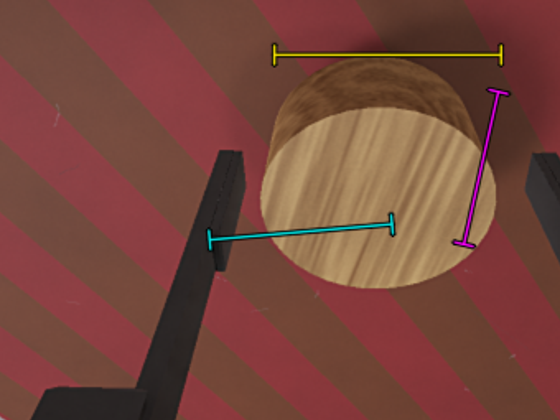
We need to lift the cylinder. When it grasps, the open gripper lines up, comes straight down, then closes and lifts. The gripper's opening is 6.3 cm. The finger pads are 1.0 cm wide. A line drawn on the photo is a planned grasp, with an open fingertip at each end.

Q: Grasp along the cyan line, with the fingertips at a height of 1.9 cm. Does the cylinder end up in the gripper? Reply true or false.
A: false
